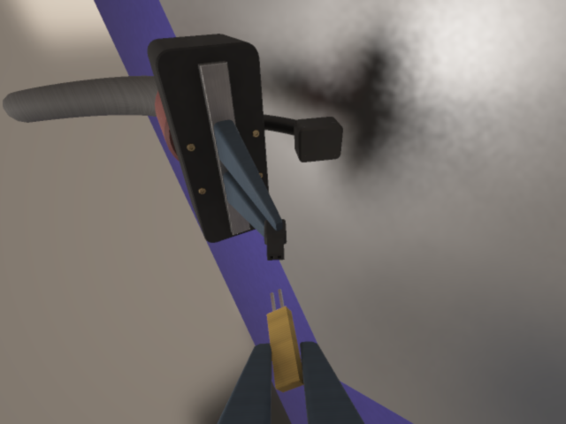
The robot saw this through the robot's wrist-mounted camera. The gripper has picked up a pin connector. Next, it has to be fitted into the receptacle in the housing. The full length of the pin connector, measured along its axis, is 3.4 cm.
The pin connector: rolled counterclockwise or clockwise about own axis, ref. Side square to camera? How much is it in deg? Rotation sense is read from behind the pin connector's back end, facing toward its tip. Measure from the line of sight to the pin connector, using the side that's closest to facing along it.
Hard to tell from this view: somewhere between 17° counterclockwise and 52° counterclockwise. I'd look again from closer, or from another side.
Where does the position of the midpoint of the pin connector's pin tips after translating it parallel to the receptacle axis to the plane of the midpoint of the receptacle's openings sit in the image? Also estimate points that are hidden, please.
(275, 254)
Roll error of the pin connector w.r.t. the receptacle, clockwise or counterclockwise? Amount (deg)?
Can't tell exactly from this view: somewhere between 14° counterclockwise and 48° counterclockwise. I'd look again from closer, or from another side.
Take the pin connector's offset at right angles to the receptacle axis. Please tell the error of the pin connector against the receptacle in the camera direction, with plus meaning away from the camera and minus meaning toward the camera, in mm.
-2 mm
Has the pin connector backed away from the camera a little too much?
No
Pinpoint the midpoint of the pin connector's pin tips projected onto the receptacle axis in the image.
(276, 294)
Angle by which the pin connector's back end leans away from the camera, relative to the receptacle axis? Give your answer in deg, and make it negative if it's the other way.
0
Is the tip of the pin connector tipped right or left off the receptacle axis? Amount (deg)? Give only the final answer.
Left, 7°
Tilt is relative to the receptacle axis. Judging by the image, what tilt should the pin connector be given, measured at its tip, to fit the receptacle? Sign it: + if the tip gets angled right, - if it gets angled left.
7°
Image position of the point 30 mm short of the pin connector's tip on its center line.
(288, 373)
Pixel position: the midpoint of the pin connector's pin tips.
(275, 291)
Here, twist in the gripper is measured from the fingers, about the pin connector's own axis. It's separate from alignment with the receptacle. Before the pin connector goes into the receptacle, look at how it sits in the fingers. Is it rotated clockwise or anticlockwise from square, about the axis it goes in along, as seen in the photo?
It's rotated anticlockwise from square.
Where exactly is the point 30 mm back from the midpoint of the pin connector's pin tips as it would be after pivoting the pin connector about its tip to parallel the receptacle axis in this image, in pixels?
(276, 374)
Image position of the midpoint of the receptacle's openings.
(275, 257)
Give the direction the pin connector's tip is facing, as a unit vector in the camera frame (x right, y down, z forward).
[-0.15, -0.62, 0.77]
